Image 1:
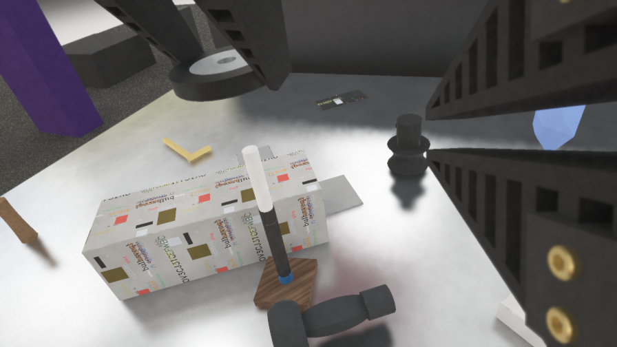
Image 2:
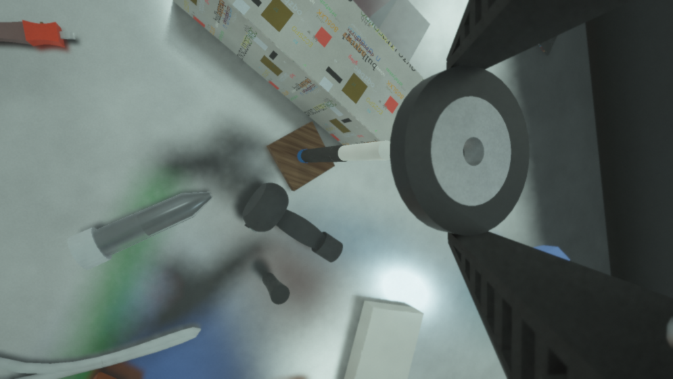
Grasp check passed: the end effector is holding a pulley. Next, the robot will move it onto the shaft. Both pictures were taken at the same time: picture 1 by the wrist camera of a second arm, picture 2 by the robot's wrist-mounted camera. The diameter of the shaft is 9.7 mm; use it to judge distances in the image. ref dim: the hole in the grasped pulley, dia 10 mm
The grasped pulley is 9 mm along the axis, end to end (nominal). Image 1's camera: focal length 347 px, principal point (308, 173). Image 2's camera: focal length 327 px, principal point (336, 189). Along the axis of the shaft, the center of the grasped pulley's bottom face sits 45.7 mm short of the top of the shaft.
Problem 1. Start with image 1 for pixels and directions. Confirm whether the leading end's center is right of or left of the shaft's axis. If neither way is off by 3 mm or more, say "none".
none
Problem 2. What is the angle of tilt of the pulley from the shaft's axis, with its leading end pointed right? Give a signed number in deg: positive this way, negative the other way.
+1
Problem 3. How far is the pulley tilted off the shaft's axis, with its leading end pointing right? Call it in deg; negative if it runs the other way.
+1
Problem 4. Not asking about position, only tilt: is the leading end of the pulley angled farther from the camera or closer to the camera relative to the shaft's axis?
Closer
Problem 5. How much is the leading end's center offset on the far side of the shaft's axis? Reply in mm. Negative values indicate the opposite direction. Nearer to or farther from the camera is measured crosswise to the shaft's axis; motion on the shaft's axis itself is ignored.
-3
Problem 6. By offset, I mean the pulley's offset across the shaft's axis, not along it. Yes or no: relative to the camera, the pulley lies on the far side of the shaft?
No
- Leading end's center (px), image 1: (231, 77)
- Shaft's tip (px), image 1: (249, 149)
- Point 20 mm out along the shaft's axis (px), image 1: (241, 120)
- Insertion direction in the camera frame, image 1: [0.14, 0.79, 0.59]
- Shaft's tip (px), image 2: (386, 150)
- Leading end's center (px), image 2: (454, 153)
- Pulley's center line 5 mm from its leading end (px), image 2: (464, 152)
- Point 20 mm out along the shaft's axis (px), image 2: (412, 148)
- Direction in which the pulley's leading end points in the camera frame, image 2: [-0.42, -0.03, 0.91]
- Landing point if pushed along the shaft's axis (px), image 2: (385, 156)
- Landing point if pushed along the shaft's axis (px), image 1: (252, 151)
